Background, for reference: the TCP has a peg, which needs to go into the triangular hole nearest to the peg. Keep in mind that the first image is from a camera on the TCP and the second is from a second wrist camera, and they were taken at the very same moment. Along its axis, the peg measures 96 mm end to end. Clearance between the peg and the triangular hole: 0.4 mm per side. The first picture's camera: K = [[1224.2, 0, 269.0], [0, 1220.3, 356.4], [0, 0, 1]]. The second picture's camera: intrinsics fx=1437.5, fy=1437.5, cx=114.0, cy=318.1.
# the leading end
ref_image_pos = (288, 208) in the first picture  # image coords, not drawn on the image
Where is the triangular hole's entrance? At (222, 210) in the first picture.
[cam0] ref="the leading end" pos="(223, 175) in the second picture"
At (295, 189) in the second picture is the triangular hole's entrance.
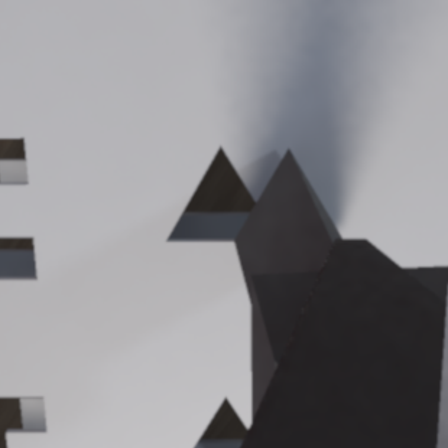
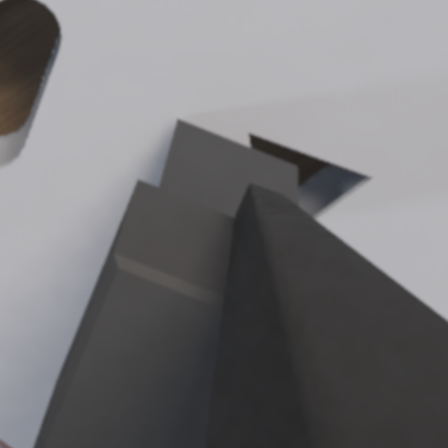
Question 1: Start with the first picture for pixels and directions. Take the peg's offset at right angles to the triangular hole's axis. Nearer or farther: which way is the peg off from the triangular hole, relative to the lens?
Nearer

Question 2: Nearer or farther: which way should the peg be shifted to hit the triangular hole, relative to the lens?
Farther

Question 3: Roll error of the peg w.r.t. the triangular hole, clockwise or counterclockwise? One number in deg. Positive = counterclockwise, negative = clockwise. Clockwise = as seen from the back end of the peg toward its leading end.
0

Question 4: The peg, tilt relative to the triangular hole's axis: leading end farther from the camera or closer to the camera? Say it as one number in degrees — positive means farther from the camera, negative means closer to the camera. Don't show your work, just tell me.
-1

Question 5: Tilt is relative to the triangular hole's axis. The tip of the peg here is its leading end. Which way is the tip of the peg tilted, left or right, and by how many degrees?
Left, 7 degrees

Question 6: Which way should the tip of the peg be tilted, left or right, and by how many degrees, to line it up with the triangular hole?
Right, 7 degrees
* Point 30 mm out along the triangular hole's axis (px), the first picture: (216, 264)
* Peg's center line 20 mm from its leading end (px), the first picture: (302, 245)
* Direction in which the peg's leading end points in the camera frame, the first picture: [-0.12, -0.45, 0.89]
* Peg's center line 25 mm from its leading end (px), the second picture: (217, 221)
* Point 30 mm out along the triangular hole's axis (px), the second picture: (317, 258)
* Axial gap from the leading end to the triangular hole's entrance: 3 mm
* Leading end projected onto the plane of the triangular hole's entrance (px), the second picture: (222, 170)
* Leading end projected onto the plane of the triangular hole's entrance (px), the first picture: (288, 204)

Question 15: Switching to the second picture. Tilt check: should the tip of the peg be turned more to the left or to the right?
left

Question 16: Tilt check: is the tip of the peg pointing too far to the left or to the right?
right
